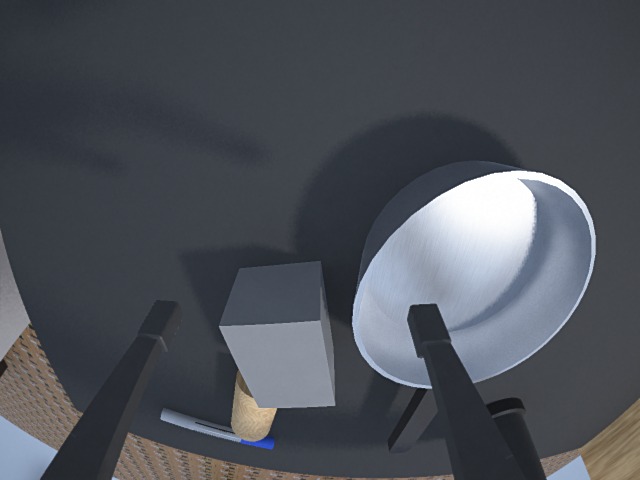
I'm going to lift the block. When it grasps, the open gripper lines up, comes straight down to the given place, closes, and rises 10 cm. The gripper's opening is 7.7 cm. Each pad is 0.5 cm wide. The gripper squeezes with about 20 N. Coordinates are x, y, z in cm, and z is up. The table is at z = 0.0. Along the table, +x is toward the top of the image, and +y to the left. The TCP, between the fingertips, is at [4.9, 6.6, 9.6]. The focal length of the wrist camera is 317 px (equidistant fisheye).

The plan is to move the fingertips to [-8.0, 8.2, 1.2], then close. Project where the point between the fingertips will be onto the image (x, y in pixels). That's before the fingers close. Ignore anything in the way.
[287, 359]

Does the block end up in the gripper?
Yes

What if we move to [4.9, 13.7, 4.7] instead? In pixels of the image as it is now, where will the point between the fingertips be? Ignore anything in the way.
[157, 239]

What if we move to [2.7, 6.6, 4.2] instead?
[302, 273]

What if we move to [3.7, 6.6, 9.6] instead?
[293, 338]

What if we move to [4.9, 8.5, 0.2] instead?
[272, 201]

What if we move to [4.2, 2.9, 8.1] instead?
[392, 300]

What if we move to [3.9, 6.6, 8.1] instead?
[295, 306]

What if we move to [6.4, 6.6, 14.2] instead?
[269, 420]

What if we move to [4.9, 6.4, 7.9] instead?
[301, 283]
